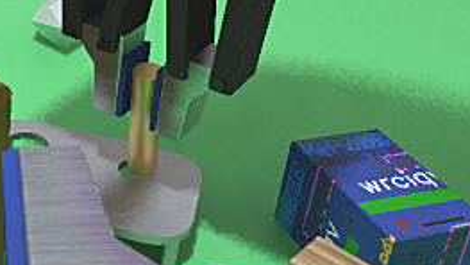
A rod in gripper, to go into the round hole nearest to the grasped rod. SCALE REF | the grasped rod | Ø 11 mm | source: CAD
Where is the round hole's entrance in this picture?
(134, 169)
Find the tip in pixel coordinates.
(142, 166)
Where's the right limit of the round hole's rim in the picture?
(150, 172)
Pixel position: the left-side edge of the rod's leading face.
(127, 164)
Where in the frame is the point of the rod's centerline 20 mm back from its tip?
(145, 122)
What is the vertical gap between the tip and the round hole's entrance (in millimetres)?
0.6
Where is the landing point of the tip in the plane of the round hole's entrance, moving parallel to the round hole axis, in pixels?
(141, 167)
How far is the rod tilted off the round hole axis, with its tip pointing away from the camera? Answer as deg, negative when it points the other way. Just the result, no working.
4
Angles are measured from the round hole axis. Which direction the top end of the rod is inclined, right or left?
It is inclined to the left.
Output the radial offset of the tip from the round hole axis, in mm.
3.2
